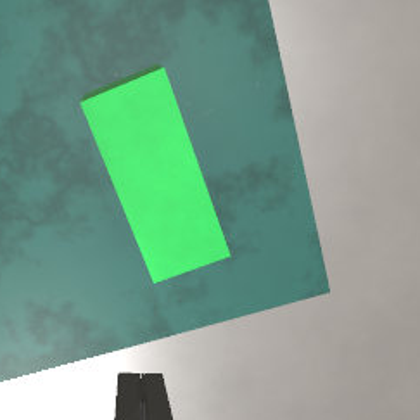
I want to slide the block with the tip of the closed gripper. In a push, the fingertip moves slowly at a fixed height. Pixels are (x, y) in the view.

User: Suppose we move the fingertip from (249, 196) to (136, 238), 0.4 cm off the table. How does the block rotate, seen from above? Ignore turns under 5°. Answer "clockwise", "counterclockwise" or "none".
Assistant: clockwise

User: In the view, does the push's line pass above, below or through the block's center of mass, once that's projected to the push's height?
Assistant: Below it

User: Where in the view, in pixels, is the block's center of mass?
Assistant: (155, 173)

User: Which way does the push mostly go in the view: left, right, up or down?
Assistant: left
